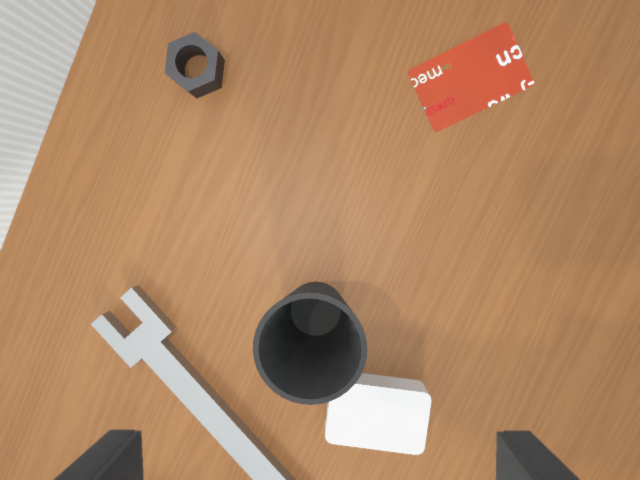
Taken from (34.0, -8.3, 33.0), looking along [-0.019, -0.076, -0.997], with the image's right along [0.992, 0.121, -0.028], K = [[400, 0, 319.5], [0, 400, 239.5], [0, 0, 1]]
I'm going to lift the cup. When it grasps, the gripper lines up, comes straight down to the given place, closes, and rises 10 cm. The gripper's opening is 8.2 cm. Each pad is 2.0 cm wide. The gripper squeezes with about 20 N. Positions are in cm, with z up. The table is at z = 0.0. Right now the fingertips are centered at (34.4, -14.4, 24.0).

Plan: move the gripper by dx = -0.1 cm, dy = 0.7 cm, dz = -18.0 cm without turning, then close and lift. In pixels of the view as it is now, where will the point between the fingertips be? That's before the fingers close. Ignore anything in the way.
(325, 290)

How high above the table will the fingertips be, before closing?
6.1 cm

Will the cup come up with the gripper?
No

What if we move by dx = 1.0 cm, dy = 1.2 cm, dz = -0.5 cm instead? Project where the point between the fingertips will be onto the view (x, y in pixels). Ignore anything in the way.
(365, 417)

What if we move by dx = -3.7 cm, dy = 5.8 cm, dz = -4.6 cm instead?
(236, 206)

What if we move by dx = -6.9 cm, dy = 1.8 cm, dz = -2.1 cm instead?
(87, 329)

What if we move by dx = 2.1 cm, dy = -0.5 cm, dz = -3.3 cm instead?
(384, 426)

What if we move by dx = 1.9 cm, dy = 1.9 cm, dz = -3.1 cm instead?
(391, 355)

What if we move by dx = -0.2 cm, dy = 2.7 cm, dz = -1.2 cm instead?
(322, 340)
